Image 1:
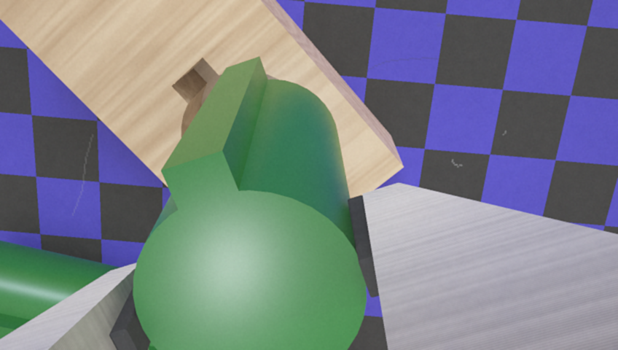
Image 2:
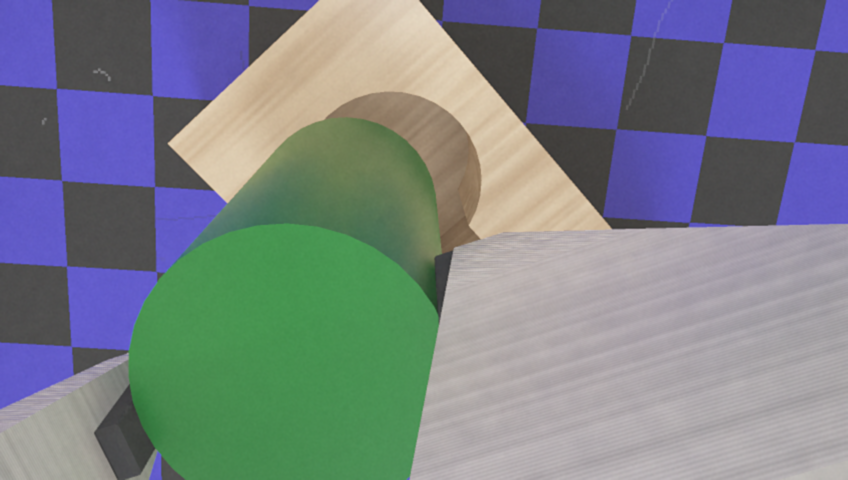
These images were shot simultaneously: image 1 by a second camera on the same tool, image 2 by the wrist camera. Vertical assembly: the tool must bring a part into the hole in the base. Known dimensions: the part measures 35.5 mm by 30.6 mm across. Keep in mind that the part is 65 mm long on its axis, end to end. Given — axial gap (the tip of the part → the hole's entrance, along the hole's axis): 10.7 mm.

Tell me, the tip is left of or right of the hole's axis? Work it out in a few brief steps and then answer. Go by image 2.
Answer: Tip at (347, 206), hole at (390, 182)
Gap along the axis ≈ 10.7 mm
Pushed straight in, it lands at (350, 190)
Its miss has a component of 40.8 px left
Scale that way ≈ 5.46 px/mm
Offset = 40.8 / 5.46 = 7.5 mm
Answer: left
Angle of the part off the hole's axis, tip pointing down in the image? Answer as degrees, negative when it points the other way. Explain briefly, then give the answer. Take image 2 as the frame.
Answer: Tip at (347, 206)
50 mm back along its center line: (310, 319)
If it were straight, that would be at (323, 330)
The difference has a component of 11.0 px up in the image
At about 8.19 px/mm, that's 11.0 / 8.19 = 1.3 mm
Its back end leans asin(1.3 / 50) = 1° that way, so its tip points down in the image
Answer: 1
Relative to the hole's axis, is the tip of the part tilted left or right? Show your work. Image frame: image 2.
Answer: Tip at (347, 206)
50 mm back along its center line: (310, 319)
If it were straight, that would be at (323, 330)
The difference has a component of 12.7 px left
At about 8.95 px/mm, that's 12.7 / 8.95 = 1.4 mm
Its back end leans asin(1.4 / 50) = 2° that way, so its tip points right
Answer: right
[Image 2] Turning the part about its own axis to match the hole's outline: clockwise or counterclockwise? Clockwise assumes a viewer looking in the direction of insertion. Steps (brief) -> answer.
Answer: Across its tip, its midline runs from (264, 234) to (431, 178)
Matched to the hole, that would run from (283, 262) to (413, 148)
So it's rolled about 23° clockwise
Answer: counterclockwise
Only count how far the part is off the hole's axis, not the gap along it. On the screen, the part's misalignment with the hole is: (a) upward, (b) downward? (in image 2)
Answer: (b) downward
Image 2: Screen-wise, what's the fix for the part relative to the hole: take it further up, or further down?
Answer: Take it further up on the screen.
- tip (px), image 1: (273, 143)
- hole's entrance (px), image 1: (246, 136)
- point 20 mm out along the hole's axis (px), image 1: (236, 161)
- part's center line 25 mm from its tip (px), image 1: (267, 184)
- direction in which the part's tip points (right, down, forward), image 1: [0.00, -0.35, 0.94]
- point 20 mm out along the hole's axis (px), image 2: (390, 214)
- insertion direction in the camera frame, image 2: [-0.03, -0.31, 0.95]
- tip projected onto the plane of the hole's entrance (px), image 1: (276, 131)
